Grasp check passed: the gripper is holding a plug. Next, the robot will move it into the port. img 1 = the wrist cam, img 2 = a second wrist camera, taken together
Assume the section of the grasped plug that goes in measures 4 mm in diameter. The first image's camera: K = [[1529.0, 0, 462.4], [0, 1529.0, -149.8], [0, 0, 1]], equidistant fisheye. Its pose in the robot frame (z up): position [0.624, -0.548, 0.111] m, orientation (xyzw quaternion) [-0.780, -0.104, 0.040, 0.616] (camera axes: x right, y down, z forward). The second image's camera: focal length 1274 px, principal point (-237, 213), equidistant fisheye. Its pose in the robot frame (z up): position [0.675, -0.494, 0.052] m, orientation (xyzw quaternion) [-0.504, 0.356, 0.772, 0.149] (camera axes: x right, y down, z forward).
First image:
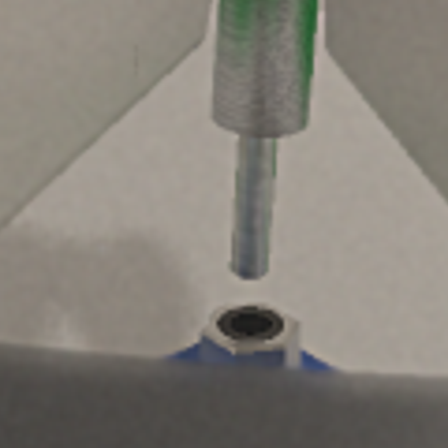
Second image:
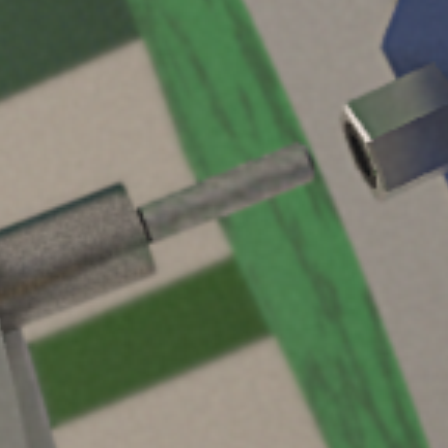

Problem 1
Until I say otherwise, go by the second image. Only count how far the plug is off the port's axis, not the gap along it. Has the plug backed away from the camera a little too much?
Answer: Yes

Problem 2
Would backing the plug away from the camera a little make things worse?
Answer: Yes

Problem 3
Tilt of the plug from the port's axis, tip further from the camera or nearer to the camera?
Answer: further

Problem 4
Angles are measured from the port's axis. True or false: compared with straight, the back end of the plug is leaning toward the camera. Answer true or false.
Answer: true

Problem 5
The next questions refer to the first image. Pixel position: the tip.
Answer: (249, 273)

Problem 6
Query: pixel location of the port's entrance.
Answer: (250, 324)

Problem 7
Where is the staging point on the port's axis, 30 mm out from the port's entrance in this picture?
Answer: (254, 55)

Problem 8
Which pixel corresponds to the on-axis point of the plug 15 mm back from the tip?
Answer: (257, 144)

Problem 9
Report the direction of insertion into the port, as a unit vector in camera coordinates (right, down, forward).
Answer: [-0.07, 0.97, 0.24]

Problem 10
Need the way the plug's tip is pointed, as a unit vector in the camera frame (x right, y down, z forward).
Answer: [-0.11, 0.97, 0.24]

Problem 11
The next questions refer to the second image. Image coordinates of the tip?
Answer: (310, 159)

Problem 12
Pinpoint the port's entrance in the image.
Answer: (360, 155)

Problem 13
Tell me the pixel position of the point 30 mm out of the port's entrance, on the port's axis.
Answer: (73, 282)

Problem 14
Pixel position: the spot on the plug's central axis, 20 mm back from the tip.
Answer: (120, 235)

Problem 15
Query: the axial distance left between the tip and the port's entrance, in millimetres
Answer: 4.2

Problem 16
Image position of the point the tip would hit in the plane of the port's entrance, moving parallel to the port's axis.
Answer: (347, 141)

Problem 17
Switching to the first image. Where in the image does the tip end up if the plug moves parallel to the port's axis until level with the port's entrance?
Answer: (248, 307)
